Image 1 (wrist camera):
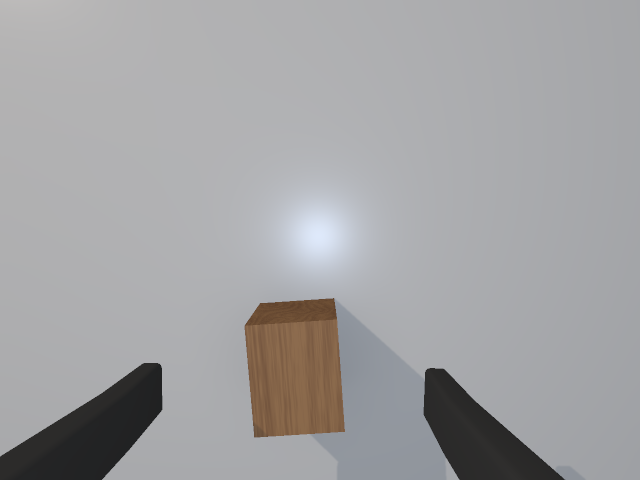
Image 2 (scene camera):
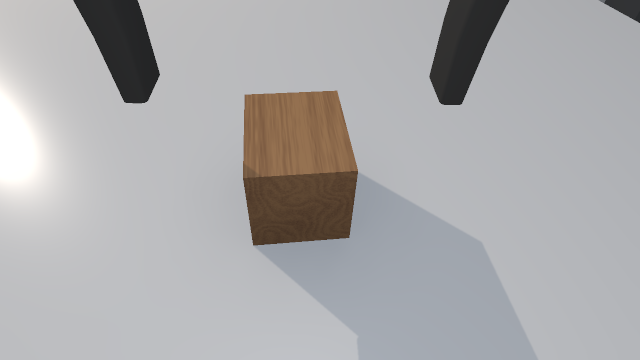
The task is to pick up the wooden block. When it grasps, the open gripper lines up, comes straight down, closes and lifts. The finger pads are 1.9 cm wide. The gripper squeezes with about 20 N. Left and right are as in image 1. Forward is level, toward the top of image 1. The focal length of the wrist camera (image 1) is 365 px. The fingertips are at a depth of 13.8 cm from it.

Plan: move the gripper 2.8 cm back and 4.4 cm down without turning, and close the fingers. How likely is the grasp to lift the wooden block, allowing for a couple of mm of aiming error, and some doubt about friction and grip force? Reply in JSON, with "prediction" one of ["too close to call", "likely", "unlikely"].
{"prediction": "likely"}

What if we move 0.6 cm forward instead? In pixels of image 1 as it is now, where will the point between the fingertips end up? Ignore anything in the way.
[292, 375]
